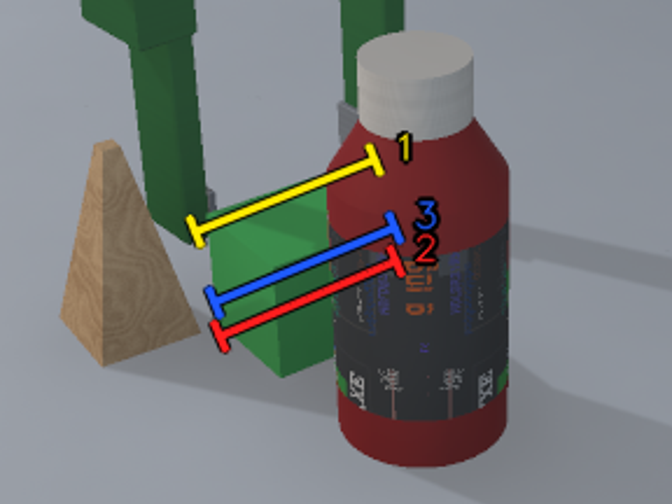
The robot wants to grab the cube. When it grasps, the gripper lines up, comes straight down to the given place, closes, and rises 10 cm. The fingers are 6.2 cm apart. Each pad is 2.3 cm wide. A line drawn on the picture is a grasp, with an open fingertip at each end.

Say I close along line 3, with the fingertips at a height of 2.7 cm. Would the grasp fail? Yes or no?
No
